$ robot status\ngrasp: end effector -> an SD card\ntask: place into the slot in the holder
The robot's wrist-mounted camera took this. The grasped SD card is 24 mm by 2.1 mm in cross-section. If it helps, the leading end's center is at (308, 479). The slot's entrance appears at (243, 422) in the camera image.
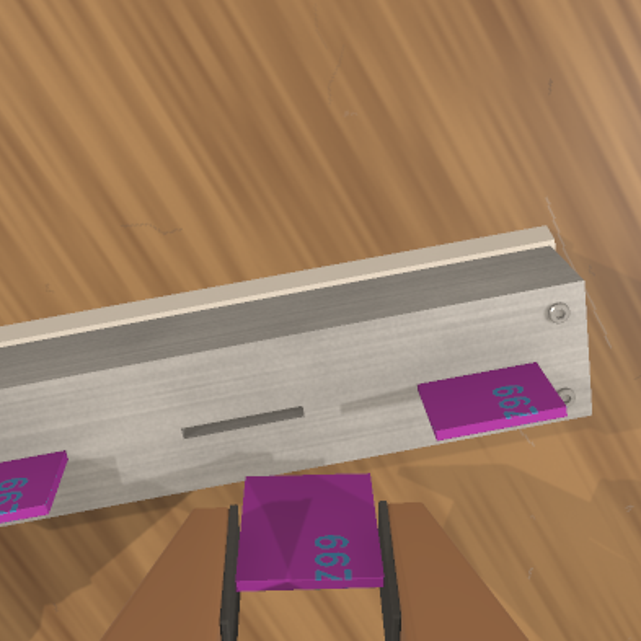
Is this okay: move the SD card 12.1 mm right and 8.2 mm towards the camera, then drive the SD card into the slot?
Not yet. That move goes the wrong way. Swing the SD card's tail end 3° right, pivoting on its leading end. Roll it 9° counterclockwise, as seen from its tail end. Shift the SD card 12.1 mm left and 8.2 mm towards the camera. Then push it straight in.
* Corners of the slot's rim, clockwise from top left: (180, 428), (302, 405), (304, 416), (183, 439)
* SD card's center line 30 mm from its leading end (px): (310, 577)
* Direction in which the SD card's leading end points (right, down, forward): [-0.04, -0.41, 0.91]
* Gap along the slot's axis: 9.2 mm
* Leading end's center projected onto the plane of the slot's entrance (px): (305, 455)
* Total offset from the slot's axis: 14.6 mm
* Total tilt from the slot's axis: 3°
